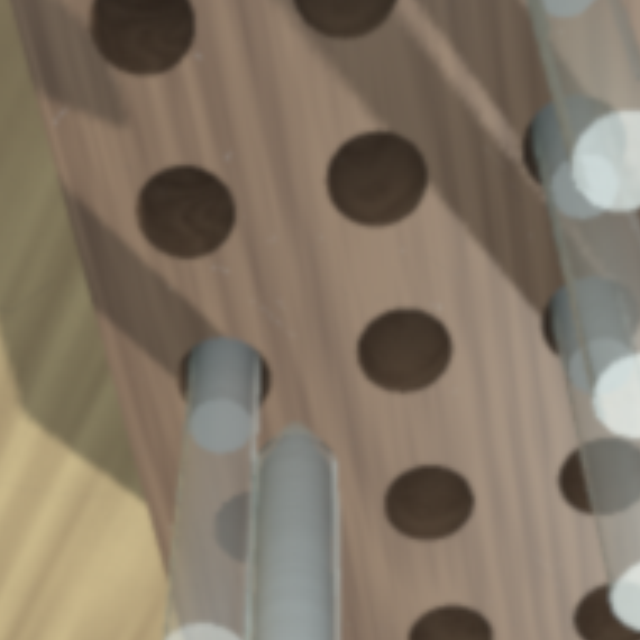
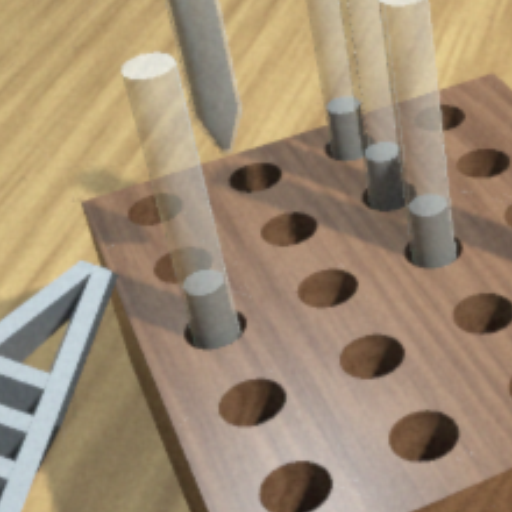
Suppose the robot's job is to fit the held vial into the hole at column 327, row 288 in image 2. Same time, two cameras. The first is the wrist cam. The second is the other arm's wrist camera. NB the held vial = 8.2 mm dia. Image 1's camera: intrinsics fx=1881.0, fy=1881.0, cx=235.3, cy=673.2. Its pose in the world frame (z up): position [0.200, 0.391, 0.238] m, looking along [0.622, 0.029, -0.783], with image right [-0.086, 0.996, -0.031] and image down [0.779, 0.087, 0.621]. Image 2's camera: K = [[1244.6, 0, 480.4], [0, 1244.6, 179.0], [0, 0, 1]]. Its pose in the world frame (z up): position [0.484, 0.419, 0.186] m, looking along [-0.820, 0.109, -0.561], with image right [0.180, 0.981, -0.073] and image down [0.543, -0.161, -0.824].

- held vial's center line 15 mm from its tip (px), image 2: [208, 75]
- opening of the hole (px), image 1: [404, 351]
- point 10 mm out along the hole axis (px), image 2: [319, 244]
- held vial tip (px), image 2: [226, 151]
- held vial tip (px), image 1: [295, 430]
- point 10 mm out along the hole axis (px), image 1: [407, 394]
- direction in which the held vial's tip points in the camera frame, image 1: [0.03, -0.62, 0.78]
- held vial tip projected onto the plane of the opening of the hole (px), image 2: [255, 282]
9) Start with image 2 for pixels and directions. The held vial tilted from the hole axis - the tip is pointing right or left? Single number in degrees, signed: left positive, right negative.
0
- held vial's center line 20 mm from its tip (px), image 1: [294, 542]
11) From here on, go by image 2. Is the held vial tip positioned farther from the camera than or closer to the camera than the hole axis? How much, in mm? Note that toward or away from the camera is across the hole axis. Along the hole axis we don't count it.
6.3 mm farther
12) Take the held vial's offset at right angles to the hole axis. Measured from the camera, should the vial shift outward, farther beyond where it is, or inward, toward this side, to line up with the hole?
Inward
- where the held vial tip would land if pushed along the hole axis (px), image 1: [297, 298]
